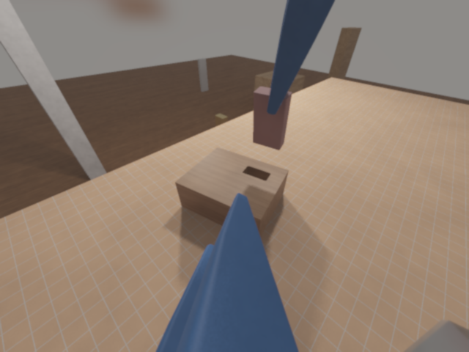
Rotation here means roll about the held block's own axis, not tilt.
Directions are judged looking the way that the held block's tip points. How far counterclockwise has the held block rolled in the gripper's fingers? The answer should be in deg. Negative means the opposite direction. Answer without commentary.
-19
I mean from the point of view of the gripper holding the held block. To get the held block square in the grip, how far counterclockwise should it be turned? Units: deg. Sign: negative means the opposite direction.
19
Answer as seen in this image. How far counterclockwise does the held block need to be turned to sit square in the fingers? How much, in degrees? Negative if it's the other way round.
19
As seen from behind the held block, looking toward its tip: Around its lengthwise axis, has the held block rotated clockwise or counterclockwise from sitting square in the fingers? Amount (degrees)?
clockwise, 19 degrees
